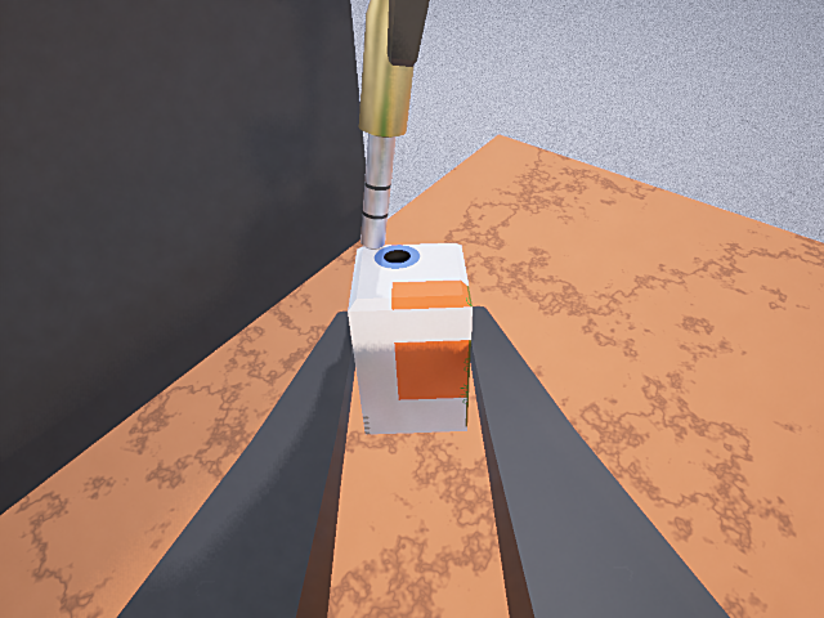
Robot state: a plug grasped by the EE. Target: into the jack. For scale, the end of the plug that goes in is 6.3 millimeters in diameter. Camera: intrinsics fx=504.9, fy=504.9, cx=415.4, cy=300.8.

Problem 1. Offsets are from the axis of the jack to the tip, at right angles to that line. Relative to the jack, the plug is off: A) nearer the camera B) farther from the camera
B
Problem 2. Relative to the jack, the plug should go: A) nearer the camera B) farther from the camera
A
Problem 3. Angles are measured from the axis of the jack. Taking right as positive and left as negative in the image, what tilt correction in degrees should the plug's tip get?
9°
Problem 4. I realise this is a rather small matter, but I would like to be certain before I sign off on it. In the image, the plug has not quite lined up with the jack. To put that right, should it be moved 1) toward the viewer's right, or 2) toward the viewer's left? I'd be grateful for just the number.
1
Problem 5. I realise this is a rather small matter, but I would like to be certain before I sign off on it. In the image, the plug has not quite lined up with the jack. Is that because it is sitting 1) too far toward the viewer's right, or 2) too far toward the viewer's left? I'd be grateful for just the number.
2
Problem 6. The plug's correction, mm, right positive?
6.1 mm
